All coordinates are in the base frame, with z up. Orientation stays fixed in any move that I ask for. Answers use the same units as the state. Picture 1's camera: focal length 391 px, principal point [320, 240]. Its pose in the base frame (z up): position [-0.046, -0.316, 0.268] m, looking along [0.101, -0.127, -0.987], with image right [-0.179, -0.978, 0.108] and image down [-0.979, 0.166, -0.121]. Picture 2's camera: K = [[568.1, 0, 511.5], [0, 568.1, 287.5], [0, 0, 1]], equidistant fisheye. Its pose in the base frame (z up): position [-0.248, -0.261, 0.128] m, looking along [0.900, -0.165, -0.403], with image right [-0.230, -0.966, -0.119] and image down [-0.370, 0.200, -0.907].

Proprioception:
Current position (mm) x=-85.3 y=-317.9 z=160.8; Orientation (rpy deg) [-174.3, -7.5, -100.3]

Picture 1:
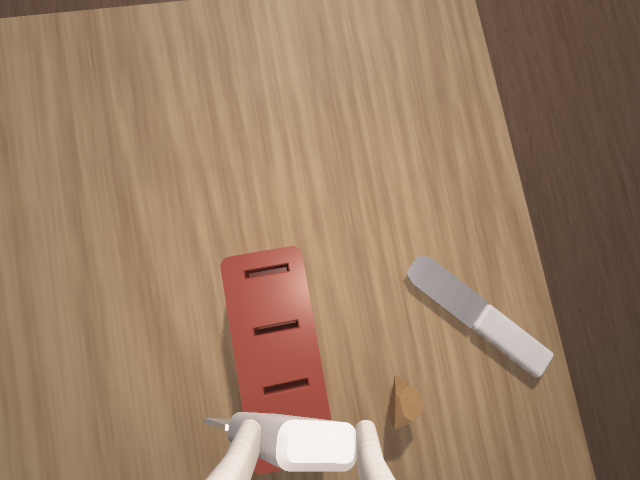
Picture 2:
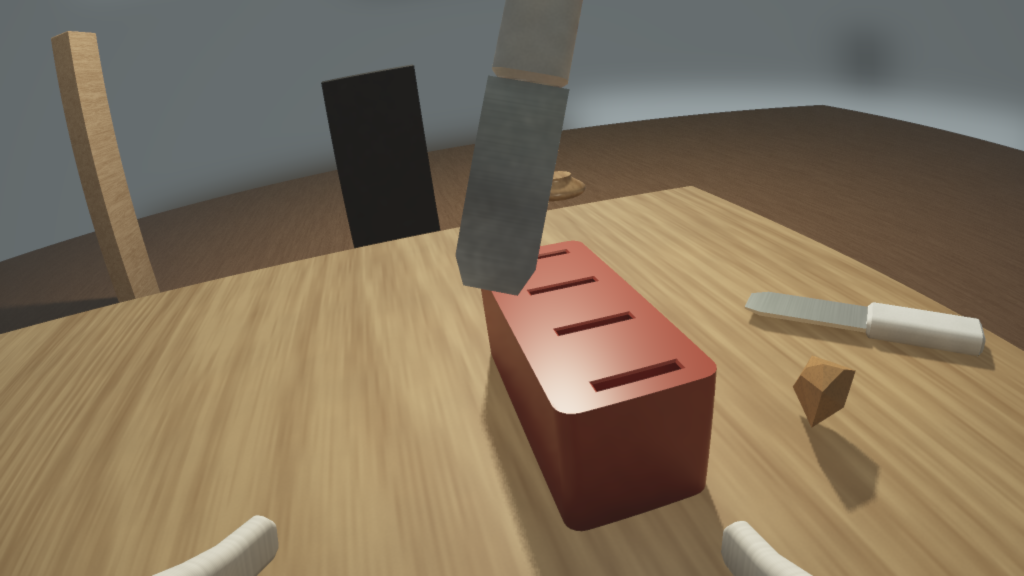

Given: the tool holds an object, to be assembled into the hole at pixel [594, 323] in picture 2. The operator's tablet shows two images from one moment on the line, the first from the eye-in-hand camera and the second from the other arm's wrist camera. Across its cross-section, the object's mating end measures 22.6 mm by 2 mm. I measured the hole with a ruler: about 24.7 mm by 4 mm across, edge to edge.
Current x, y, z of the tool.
x=-85.3 y=-317.9 z=160.8
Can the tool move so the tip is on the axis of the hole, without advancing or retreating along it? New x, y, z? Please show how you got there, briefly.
Now at x=-85.3 y=-317.9 z=160.8
Move by x=4.4 y=-31.5 z=0.0
x: -85.3 + 4.4 = -80.9
y: -317.9 - 31.5 = -349.4
z: 160.8 + 0.0 = 160.8
Final answer: x=-80.9 y=-349.4 z=160.8
